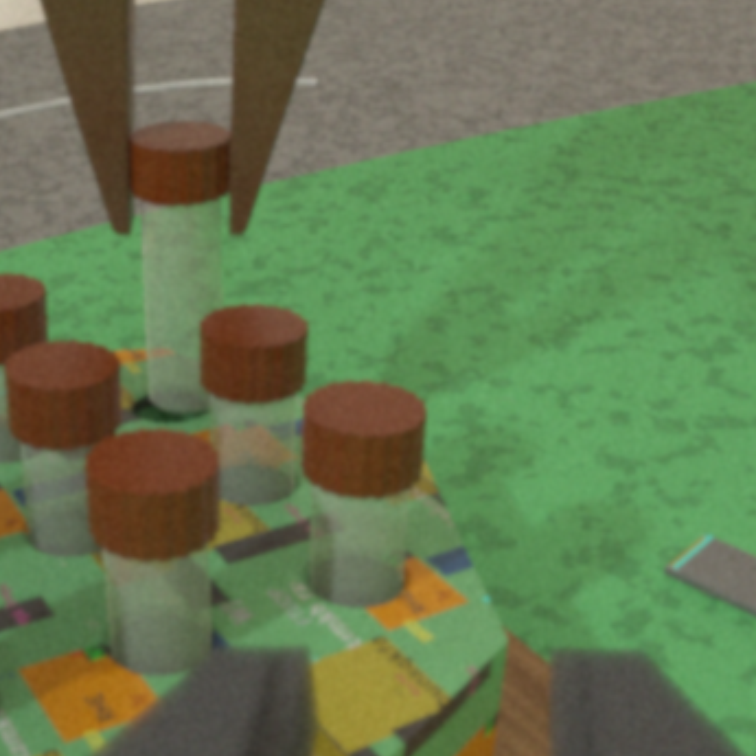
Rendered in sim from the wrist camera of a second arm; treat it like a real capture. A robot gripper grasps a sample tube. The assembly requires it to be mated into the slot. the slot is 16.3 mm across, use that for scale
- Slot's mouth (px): [169, 403]
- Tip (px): [186, 397]
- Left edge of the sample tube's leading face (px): [153, 398]
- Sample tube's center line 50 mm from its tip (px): [180, 170]
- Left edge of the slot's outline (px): [131, 403]
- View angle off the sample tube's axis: 61°
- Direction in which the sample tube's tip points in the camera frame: [-0.08, 0.87, 0.49]
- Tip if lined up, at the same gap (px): [169, 396]
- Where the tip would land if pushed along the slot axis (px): [186, 404]
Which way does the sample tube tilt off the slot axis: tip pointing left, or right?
Right
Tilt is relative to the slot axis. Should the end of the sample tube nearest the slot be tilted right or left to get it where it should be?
left
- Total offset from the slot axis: 4 mm
